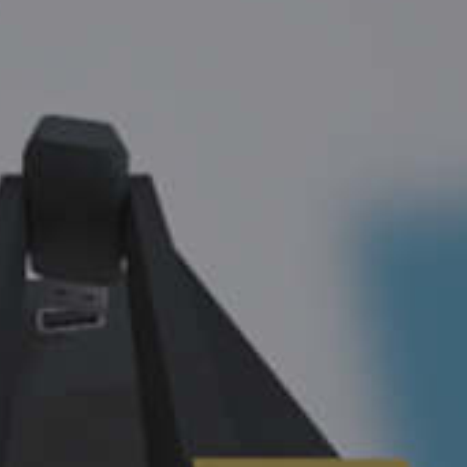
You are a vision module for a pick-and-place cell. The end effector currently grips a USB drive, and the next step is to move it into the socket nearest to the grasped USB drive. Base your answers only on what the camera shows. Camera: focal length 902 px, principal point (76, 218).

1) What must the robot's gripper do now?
Tilt the USB drive's rear end 7° away from the camera, pivoting on its tip. Turn it 19° counterclockwise, as seen from its rear end. Move the USB drive 1 mm left and 6 mm away from the camera. Then guide it straight in.
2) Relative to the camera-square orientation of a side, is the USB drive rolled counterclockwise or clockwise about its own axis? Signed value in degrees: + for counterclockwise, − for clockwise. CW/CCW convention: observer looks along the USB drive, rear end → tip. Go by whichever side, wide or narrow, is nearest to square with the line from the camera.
-12
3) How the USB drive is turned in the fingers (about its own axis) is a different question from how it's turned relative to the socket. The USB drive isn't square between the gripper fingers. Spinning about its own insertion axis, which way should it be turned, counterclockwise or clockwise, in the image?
counterclockwise
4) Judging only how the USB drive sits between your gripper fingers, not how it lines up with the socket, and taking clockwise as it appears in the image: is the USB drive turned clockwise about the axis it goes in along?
Yes
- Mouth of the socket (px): (70, 318)
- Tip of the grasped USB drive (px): (76, 302)
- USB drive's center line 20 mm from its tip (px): (76, 240)
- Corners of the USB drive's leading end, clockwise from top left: (49, 288), (108, 297), (104, 316), (44, 306)
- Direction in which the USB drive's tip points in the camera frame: [0.00, 0.63, 0.78]
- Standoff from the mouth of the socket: 12 mm
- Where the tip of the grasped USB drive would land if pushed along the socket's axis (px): (77, 338)
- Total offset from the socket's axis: 6 mm
